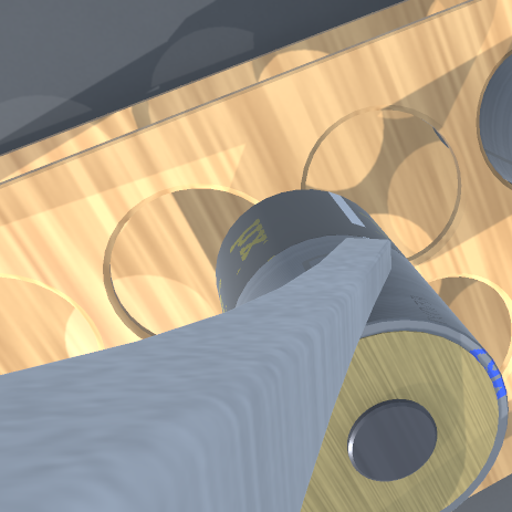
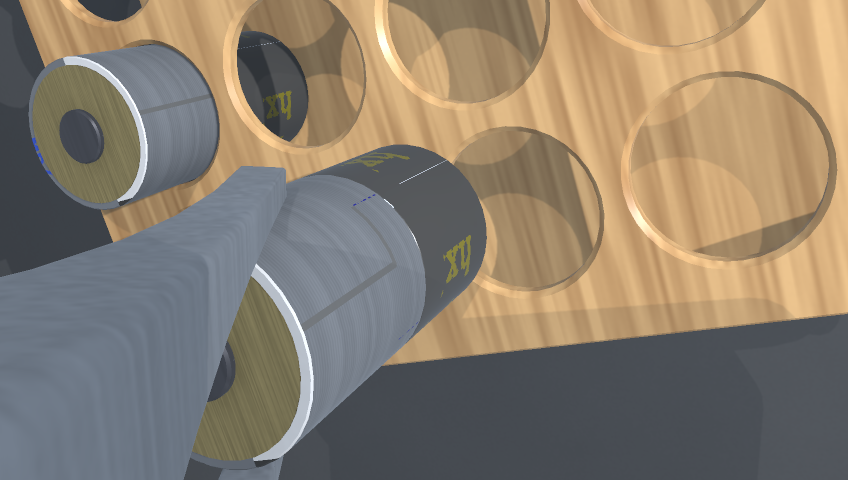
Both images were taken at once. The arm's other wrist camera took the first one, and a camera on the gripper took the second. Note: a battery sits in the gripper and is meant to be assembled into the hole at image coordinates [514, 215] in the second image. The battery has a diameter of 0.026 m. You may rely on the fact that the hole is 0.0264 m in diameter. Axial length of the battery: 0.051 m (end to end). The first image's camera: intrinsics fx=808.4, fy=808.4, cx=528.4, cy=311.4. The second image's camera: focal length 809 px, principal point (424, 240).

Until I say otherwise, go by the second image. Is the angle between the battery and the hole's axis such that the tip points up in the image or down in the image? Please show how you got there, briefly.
Tip at (408, 227)
30 mm back along its center line: (305, 290)
If it were straight, that would be at (304, 299)
The difference has a component of 8.2 px up in the image
At about 7.51 px/mm, that's 8.2 / 7.51 = 1.1 mm
Its rear end leans asin(1.1 / 30) = 2° that way, so its tip points down in the image
Answer: down

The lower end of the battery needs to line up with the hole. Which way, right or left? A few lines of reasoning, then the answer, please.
Tip at (408, 227), hole at (514, 215)
Gap along the axis ≈ 9.2 mm
Pushed straight in, it lands at (431, 210)
Its miss has a component of 83.1 px left
Scale that way ≈ 5.87 px/mm
Offset = 83.1 / 5.87 = 14.2 mm
Answer: right

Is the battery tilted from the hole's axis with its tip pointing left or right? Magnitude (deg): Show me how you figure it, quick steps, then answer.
Tip at (408, 227)
30 mm back along its center line: (305, 290)
If it were straight, that would be at (304, 299)
The difference has a component of 1.0 px right
At about 7.13 px/mm, that's 1.0 / 7.13 = 0.1 mm
Its rear end leans asin(0.1 / 30) = 0° that way
Answer: 0 deg

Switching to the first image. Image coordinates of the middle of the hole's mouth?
(204, 272)

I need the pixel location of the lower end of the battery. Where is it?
(306, 271)

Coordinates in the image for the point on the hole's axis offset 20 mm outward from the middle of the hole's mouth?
(214, 317)

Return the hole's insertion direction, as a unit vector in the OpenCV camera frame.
[-0.41, -0.34, 0.85]

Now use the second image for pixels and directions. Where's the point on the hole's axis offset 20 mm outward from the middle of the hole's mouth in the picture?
(468, 256)

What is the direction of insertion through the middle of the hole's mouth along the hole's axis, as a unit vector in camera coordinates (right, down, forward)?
[0.41, -0.31, 0.86]

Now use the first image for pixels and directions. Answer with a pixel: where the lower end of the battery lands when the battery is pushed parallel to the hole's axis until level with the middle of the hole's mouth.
(296, 254)

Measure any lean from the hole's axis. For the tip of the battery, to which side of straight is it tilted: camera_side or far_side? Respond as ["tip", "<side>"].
["tip", "camera_side"]

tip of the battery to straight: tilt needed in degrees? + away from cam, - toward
+2°
